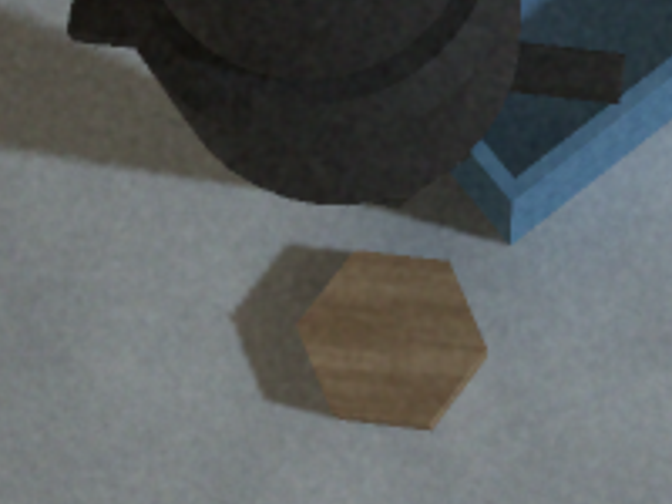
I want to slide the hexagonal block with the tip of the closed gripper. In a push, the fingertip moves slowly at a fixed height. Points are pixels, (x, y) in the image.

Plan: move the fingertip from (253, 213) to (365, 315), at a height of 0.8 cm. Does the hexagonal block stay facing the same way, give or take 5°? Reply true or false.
true
